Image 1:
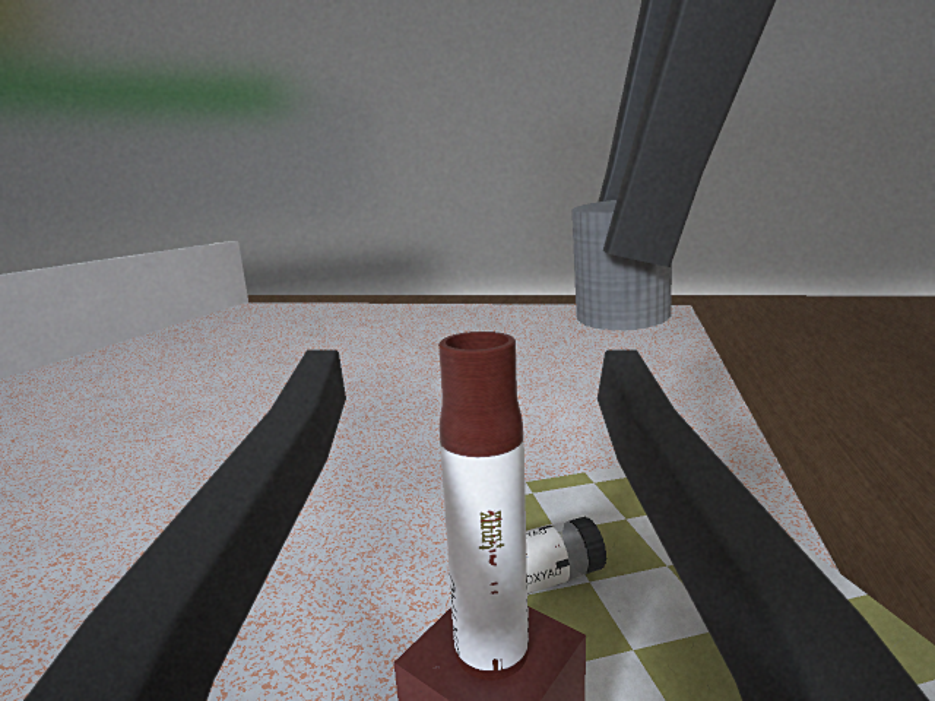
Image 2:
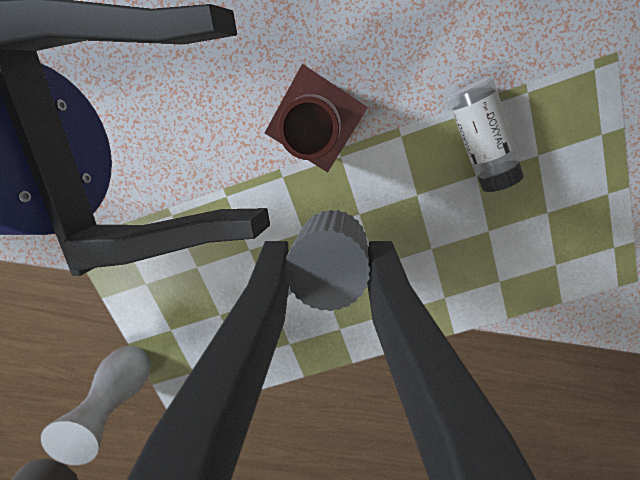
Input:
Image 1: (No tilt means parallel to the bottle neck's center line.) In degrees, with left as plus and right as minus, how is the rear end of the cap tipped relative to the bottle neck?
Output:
+3°
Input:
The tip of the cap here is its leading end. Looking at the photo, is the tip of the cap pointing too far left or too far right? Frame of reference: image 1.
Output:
It's pointing too far right.
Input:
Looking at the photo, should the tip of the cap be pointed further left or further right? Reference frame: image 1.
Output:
It should be pointed further left.
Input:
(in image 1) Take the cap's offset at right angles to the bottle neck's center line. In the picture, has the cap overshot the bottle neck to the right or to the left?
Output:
It has overshot to the right.
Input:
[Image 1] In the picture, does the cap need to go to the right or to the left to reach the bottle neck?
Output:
It needs to go to the left.
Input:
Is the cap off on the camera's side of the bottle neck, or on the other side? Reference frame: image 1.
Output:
the other side
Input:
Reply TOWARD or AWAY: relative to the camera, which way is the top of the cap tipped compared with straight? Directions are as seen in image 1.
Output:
TOWARD
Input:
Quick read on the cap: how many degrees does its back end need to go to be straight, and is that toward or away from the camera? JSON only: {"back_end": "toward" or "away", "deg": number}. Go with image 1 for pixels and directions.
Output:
{"back_end": "away", "deg": 5}
